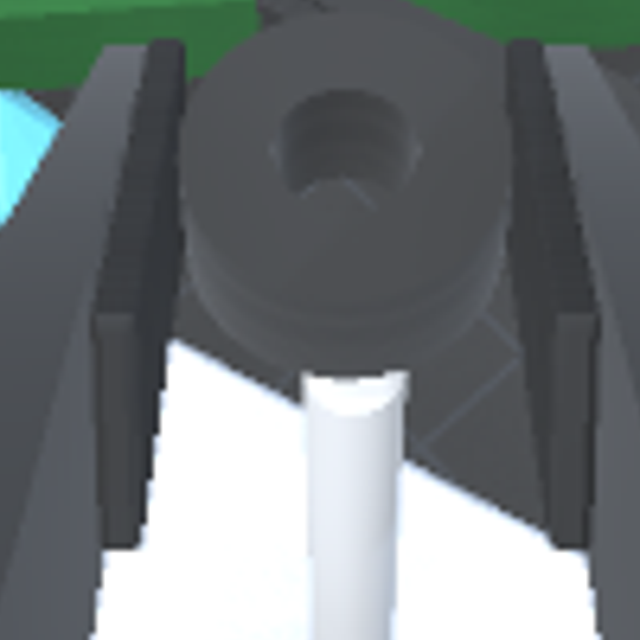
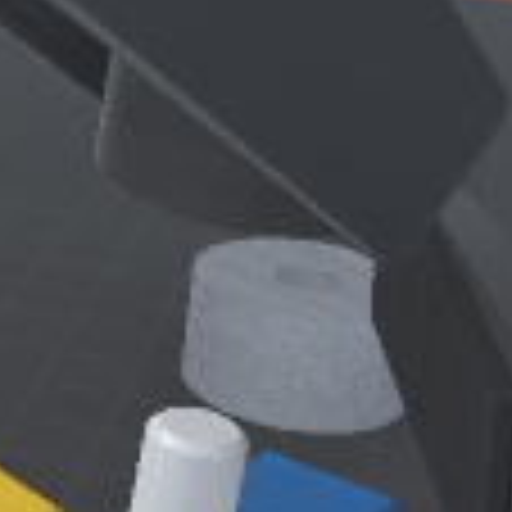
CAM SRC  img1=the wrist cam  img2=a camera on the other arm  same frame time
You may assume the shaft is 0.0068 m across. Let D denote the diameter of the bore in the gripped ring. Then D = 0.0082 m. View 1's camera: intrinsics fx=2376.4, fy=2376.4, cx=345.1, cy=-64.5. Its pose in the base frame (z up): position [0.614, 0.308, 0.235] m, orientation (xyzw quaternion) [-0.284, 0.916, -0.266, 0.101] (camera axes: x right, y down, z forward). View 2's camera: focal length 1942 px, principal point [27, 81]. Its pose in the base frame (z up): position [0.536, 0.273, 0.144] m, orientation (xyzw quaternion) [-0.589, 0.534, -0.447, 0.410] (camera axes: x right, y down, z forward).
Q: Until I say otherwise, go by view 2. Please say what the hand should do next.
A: It's lined up and straight, so guide it straight on.
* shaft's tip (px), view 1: [354, 361]
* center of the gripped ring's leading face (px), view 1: [345, 236]
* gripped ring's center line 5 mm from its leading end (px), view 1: [345, 194]
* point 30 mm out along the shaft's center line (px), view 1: [356, 116]
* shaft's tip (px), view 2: [199, 425]
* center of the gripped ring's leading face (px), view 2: [240, 185]
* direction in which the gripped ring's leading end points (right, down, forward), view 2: [-0.16, 0.95, 0.26]
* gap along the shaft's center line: 0.0165 m
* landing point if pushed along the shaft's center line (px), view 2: [194, 421]
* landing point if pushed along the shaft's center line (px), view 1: [345, 361]
